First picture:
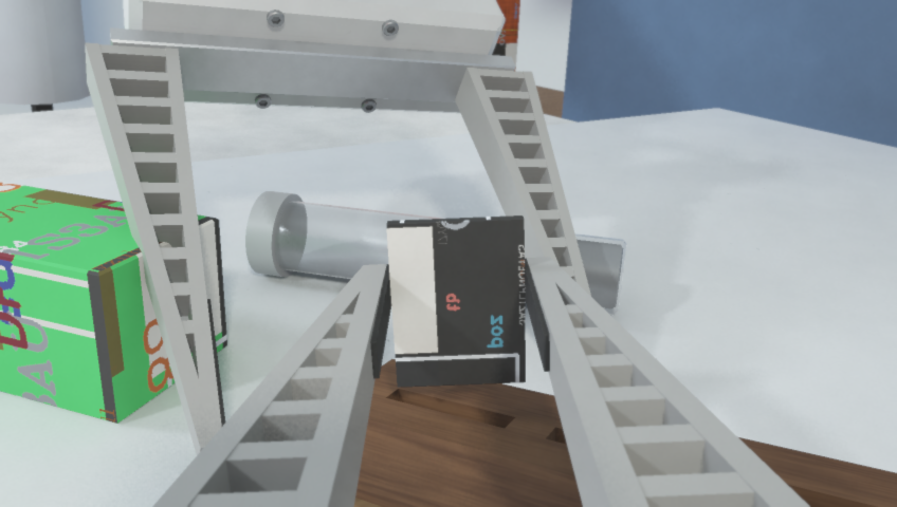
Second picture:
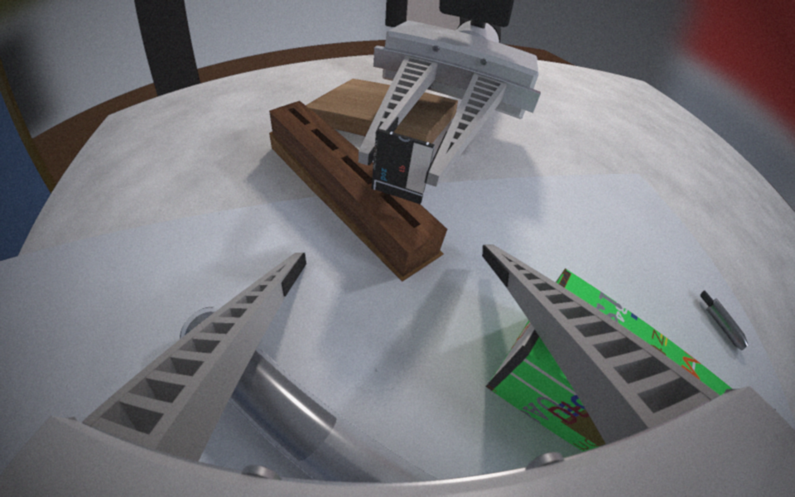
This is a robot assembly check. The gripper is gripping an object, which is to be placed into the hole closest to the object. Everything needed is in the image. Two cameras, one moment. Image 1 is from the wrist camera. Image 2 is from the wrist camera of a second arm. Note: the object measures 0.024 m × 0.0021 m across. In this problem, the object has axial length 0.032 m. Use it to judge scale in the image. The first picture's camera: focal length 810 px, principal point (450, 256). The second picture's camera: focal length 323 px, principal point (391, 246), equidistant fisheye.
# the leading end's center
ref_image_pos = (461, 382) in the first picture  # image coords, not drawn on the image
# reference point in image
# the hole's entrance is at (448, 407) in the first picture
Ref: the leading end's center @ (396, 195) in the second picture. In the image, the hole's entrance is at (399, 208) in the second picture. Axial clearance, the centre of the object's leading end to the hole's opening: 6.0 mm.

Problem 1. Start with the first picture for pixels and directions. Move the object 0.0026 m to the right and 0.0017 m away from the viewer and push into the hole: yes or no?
No. That move goes the wrong way. Turn the object 31° clockwise, as seen from its back end. Move the object 0.0026 m to the left and 0.0017 m away from the viewer. Then push it straight in.
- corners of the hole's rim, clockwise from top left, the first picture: (385, 397), (398, 388), (515, 417), (504, 428)
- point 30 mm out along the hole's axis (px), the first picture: (441, 259)
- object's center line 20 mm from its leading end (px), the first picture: (457, 283)
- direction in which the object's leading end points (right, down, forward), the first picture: [0.04, 0.95, 0.32]
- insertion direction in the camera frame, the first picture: [0.04, 0.95, 0.31]
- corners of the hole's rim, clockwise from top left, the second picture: (378, 194), (385, 190), (421, 224), (413, 228)
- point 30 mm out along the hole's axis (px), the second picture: (407, 157)
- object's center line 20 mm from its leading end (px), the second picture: (401, 160)
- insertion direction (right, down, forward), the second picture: [-0.10, 0.60, 0.79]
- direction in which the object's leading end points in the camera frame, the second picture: [-0.10, 0.61, 0.79]
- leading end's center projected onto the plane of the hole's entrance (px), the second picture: (394, 204)
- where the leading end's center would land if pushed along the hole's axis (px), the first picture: (462, 411)
